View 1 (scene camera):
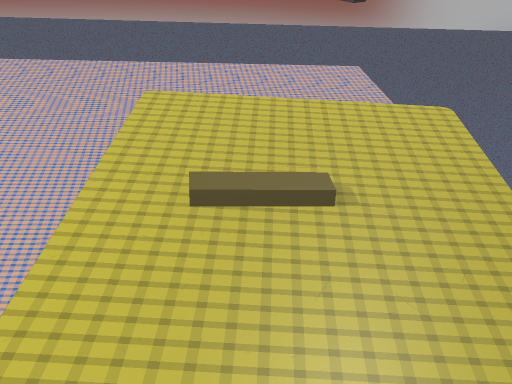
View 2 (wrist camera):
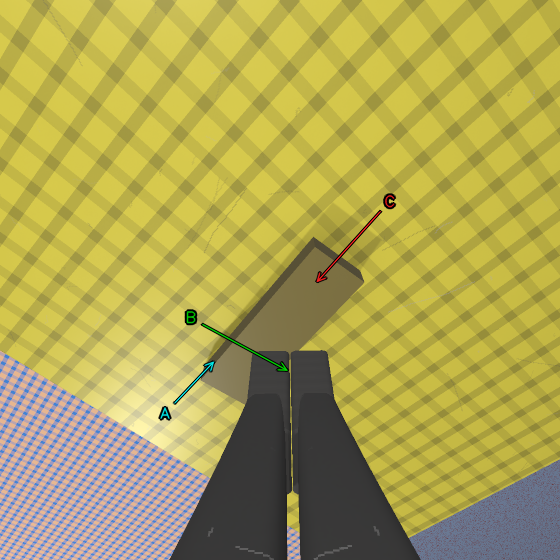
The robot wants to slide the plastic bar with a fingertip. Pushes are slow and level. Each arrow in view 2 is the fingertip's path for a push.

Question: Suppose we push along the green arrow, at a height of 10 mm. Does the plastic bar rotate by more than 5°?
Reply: Yes
